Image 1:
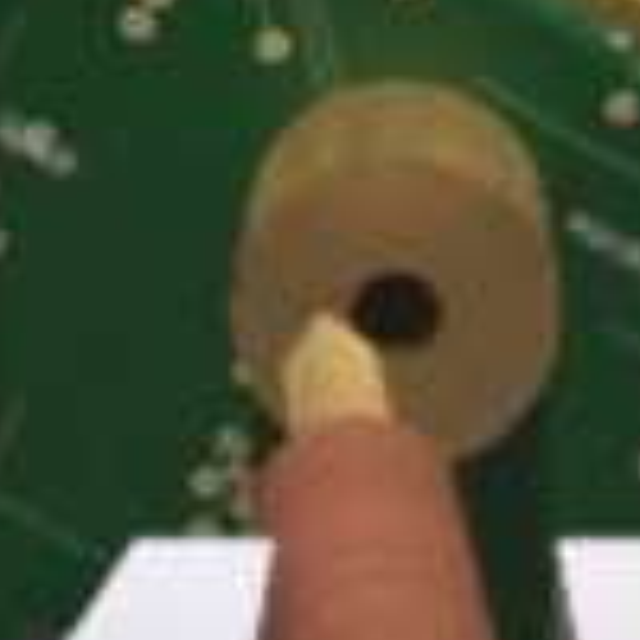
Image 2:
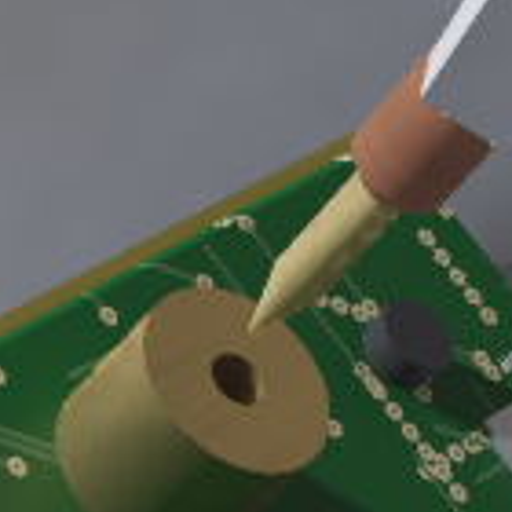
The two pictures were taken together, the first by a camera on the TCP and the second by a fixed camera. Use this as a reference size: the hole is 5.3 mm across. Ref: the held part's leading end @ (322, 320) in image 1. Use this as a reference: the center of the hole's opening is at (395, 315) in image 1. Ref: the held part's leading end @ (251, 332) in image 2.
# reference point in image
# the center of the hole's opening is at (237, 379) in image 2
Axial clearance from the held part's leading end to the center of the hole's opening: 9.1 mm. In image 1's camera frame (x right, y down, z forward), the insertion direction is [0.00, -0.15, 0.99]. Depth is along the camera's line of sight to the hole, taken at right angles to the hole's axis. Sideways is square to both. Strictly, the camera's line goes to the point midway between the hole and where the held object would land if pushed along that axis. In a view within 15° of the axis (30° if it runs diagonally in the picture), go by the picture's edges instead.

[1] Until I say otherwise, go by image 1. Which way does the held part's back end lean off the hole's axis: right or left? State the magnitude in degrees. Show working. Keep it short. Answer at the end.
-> Tip at (322, 320)
30 mm back along its center line: (370, 605)
If it were straight, that would be at (294, 607)
The difference has a component of 75.6 px right
At about 24.65 px/mm, that's 75.6 / 24.65 = 3.1 mm
Its back end leans asin(3.1 / 30) = 6° that way, so its tip points left
Answer: Right, 6°

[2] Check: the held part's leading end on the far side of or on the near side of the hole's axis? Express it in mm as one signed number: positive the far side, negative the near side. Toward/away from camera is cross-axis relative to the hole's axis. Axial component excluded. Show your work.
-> Image 1: tip at (322, 320), hole at (395, 315)
Image 2: tip at (251, 332), hole at (237, 379)
Let g be the gap along the axis, d the offset away from image 1's camera, and s the offset to the right in image 1
s ≈ -4.0 mm
In image 1 it looks 0.3 mm out along the axis: 0.38 g + 0.93 d + 0.03 s = 0.3
In image 2 it looks 3.6 mm out along the axis: 0.74 g + 0.2 d + 0.64 s = 3.6
Solving: g = 9.2 mm, d = -3.3 mm
Answer: -3.3

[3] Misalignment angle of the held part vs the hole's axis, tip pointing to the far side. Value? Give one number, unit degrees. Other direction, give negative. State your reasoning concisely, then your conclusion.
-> If it were straight, the held part would be seen about 22° from end-on
It's seen about 22° from end-on
Its back end leans 22 - 22 = 0°
Answer: 0
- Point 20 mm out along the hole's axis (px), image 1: (392, 474)
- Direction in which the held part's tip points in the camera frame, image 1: [-0.10, -0.15, 0.98]
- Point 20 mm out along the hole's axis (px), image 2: (364, 251)
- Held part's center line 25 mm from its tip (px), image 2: (420, 144)
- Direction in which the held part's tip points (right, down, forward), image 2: [-0.52, 0.59, 0.62]
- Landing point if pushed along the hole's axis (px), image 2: (194, 390)
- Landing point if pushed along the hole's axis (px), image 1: (328, 257)
